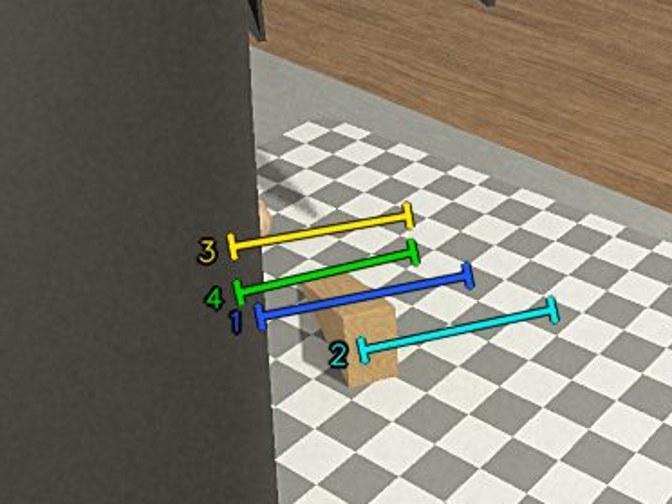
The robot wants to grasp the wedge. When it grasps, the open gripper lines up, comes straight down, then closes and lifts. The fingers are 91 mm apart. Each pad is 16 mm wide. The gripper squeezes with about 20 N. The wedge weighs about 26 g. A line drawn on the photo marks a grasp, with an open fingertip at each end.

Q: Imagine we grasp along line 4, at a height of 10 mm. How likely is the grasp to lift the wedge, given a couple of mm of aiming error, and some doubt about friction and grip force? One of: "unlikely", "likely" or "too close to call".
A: unlikely
